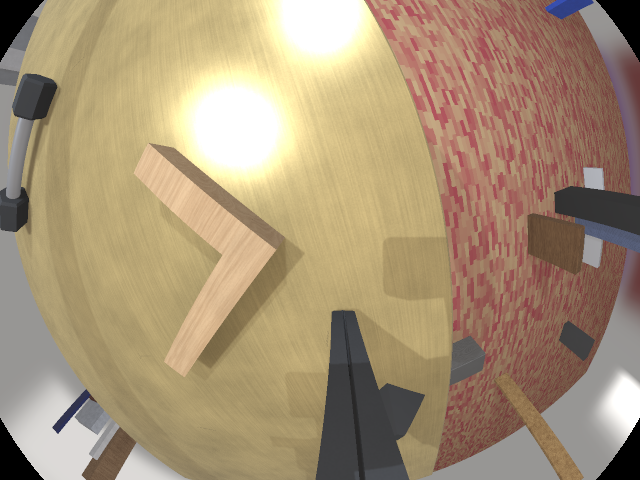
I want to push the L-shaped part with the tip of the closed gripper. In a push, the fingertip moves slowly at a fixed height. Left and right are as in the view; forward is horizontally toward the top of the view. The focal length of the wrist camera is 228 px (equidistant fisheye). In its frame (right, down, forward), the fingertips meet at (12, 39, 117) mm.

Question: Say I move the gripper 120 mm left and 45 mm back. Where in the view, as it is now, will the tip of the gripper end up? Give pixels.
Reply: (172, 352)

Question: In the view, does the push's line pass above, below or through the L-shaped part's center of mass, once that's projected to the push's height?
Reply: Below it

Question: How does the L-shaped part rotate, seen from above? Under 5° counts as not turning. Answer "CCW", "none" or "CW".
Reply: CW

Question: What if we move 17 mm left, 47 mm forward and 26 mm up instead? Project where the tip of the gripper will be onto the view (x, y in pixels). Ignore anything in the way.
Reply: (304, 237)

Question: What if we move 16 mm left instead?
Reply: (313, 312)
